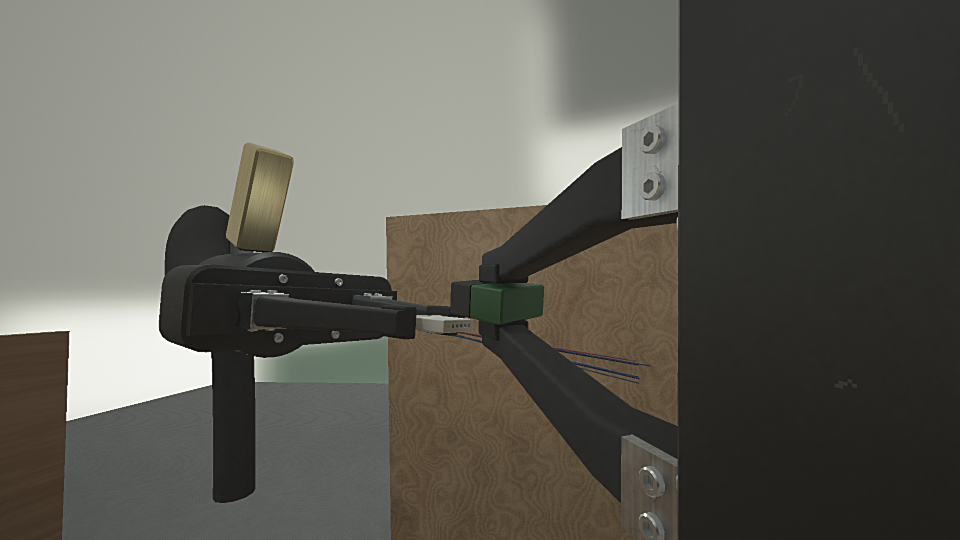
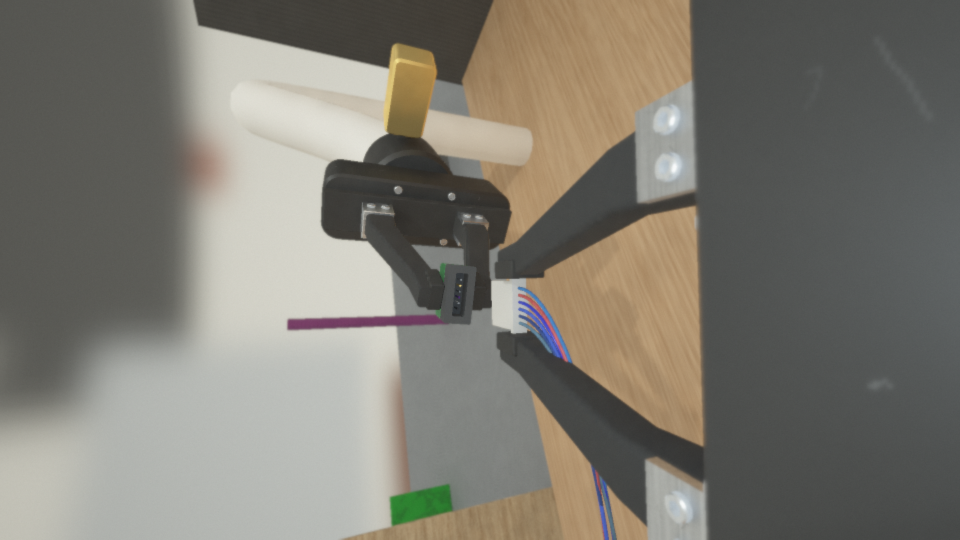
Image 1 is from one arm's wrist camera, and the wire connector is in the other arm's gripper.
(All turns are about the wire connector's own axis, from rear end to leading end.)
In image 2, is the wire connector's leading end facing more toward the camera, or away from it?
away

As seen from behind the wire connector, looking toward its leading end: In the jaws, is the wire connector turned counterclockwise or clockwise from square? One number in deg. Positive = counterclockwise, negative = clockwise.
0
